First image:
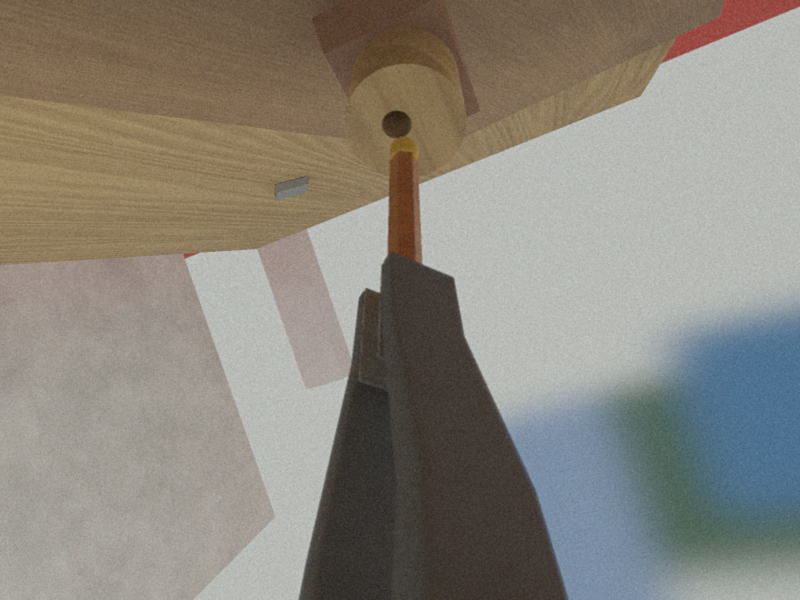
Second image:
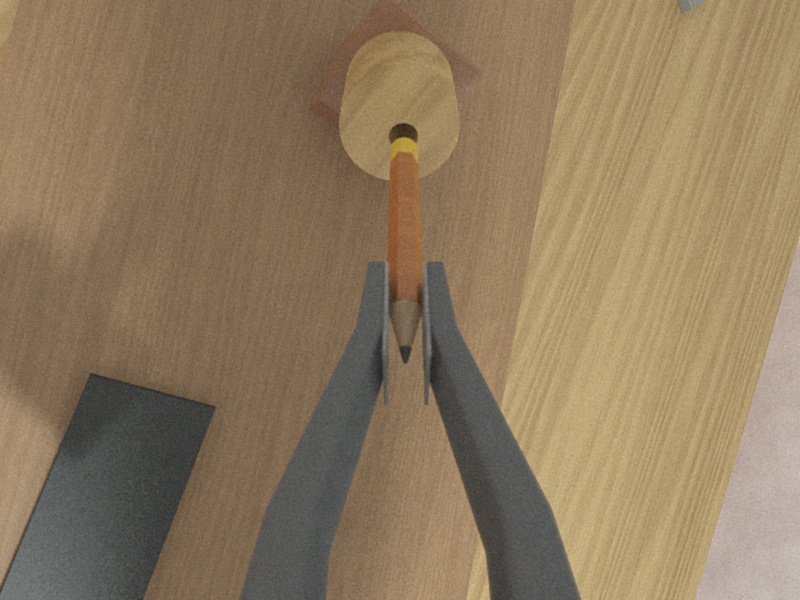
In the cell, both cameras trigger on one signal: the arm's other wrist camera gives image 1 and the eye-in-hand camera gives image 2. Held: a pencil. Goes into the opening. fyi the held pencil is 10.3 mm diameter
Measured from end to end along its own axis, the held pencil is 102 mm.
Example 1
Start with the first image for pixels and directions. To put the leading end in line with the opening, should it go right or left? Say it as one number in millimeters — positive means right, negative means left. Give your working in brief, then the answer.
Leading end at (403, 148), opening at (396, 124)
Gap along the axis ≈ 15.1 mm
Pushed straight in, it lands at (403, 128)
Its miss has a component of 6.9 px right
Scale that way ≈ 2.54 px/mm
Offset = 6.9 / 2.54 = 2.7 mm
So: -2.7

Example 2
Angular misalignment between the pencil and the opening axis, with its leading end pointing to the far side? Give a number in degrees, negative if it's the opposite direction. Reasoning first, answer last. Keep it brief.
If it were straight, the pencil would be seen about 29° from end-on
It's seen about 29° from end-on
Its tail end leans 29 - 29 = 0°
So: 0

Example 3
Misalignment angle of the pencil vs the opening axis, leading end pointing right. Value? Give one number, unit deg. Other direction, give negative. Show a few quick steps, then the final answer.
Leading end at (403, 148)
50 mm back along its center line: (404, 229)
If it were straight, that would be at (404, 230)
The difference has a component of 0.1 px left
At about 3.23 px/mm, that's 0.1 / 3.23 = 0.0 mm
Its tail end leans asin(0.0 / 50) = 0° that way
So: 0

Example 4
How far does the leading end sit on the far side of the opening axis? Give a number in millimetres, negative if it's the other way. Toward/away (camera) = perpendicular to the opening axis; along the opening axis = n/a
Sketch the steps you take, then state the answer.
The first image: leading end at (403, 148), opening at (396, 124)
The second image: leading end at (404, 148), opening at (403, 136)
Let g be the gap along the axis, d the offset away from the first image's camera, and s the offset to the right in the first image
s ≈ 2.7 mm
In the first image it looks 8.3 mm out along the axis: 0.45 g + 0.89 d - 0.01 s = 8.3
In the second image it looks 4.3 mm out along the axis: 0.47 g - 0.41 d - 0.78 s = 4.3
Solving: g = 15.1 mm, d = 1.7 mm
So: 1.7
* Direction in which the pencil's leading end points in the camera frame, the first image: [0.00, -0.70, 0.71]
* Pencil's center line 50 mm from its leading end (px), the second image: (404, 230)
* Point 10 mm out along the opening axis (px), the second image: (403, 149)
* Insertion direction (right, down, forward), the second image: [0.00, -0.70, 0.71]
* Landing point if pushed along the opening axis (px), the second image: (403, 129)

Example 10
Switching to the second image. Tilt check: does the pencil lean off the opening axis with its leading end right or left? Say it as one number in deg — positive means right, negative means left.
0
